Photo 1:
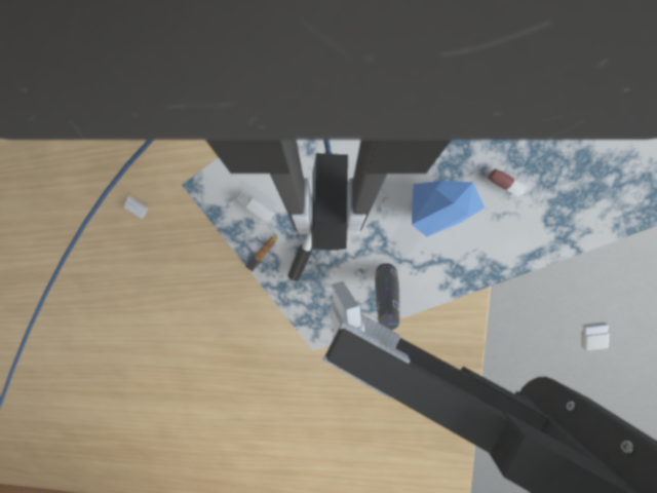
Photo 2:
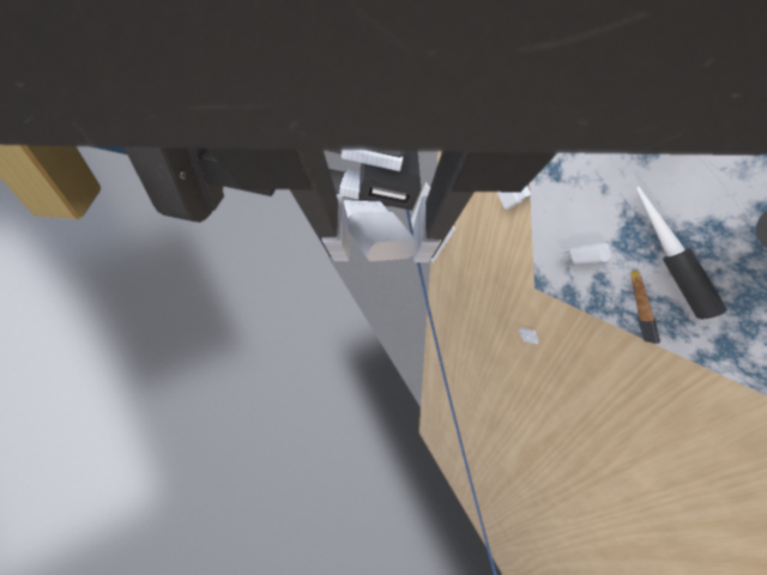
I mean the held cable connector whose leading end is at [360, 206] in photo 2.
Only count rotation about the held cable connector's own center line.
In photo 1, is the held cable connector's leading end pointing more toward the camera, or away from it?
toward

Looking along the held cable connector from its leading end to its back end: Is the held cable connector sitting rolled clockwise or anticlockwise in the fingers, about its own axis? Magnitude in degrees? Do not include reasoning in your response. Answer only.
21.2° anticlockwise
